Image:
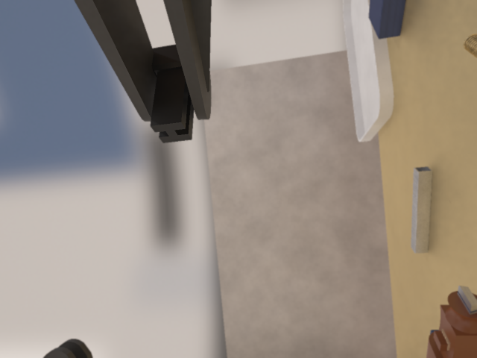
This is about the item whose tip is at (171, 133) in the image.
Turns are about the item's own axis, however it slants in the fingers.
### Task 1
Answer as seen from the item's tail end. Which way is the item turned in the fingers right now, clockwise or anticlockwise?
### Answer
Clockwise

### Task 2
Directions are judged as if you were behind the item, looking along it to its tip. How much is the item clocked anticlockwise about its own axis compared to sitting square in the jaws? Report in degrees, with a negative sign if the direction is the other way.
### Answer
-9
